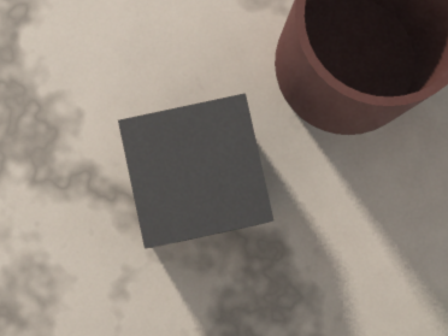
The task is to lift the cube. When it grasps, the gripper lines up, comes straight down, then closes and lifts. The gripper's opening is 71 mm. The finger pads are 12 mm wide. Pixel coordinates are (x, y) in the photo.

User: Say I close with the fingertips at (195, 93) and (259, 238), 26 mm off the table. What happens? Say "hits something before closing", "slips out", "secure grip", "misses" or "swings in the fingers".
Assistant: secure grip
